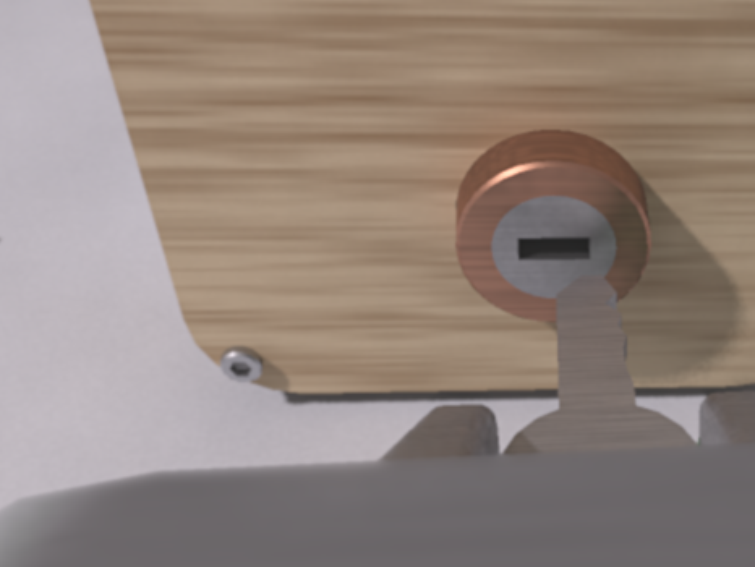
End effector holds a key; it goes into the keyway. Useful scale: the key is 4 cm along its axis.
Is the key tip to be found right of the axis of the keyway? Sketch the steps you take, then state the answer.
Leading end at (591, 285), keyway at (554, 248)
Gap along the axis ≈ 4.4 mm
Pushed straight in, it lands at (589, 259)
Its miss has a component of 34.3 px right
Scale that way ≈ 9.11 px/mm
Offset = 34.3 / 9.11 = 3.8 mm
Final answer: yes
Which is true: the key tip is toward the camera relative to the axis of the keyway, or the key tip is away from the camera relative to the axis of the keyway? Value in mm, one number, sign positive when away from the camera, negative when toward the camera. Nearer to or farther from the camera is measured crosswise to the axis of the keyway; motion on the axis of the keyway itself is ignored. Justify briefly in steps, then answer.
Leading end at (591, 285), keyway at (554, 248)
Gap along the axis ≈ 4.4 mm
Pushed straight in, it lands at (589, 259)
Its miss has a component of 12.9 px away from the camera
Scale that way ≈ 7.46 px/mm
Offset = 12.9 / 7.46 = 1.7 mm
Final answer: 1.7
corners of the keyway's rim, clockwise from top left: (517, 237), (590, 237), (590, 259), (518, 259)
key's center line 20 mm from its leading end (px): (598, 413)
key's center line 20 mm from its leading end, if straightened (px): (602, 414)
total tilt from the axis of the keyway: 1 degree
